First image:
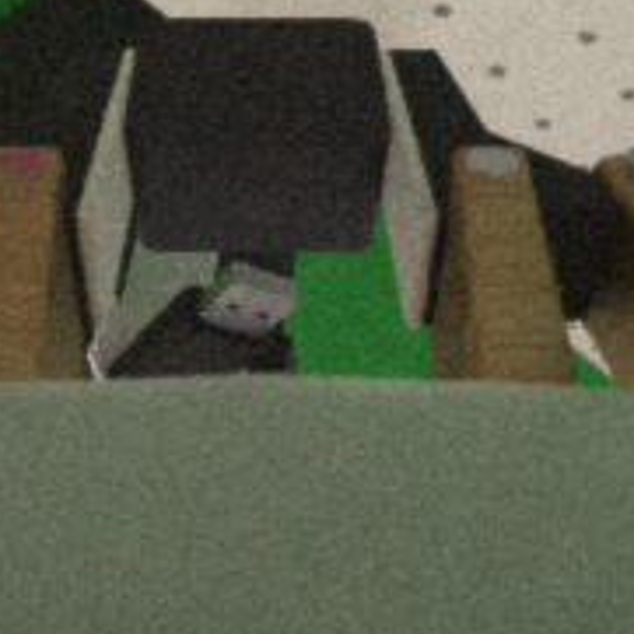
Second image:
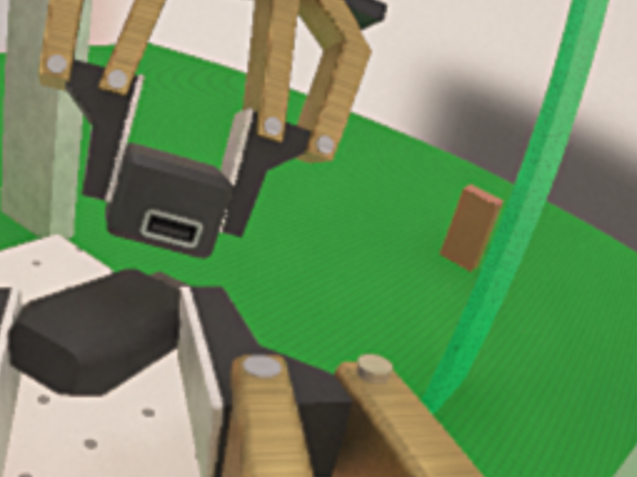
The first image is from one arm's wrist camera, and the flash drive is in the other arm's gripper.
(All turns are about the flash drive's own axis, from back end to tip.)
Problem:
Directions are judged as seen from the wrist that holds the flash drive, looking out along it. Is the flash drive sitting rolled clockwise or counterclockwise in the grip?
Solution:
Clockwise
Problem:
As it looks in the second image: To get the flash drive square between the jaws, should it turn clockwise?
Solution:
No
